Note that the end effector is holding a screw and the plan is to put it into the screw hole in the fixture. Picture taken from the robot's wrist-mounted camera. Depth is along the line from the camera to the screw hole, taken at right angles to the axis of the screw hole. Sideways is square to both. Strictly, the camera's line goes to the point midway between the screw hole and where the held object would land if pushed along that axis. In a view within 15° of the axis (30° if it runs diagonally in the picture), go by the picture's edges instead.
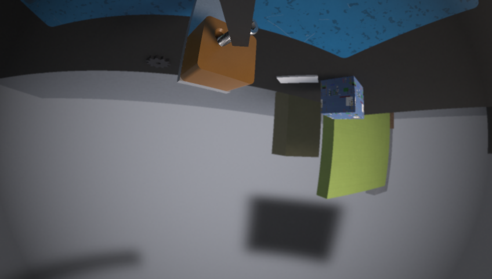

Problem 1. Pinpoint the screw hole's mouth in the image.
(221, 35)

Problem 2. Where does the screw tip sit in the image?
(221, 41)

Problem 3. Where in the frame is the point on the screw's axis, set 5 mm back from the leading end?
(225, 39)

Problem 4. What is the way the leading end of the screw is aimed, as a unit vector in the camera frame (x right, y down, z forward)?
[-0.62, -0.10, 0.78]

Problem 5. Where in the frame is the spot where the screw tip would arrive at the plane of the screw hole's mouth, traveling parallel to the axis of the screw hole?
(220, 42)

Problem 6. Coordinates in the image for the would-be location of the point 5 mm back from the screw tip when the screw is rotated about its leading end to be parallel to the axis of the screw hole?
(225, 39)

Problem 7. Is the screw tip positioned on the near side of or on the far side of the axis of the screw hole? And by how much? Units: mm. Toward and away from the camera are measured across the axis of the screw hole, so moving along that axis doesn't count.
near side, 5.2 mm

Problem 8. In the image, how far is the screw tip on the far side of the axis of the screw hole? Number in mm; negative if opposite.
-5.2
